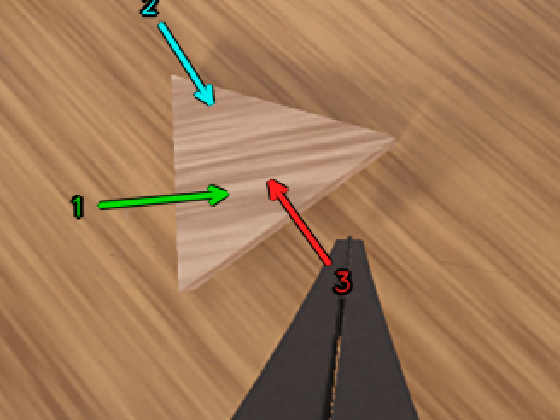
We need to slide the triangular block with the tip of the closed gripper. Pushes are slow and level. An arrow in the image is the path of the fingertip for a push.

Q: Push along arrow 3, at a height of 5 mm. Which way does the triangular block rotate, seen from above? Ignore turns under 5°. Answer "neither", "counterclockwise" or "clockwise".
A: neither
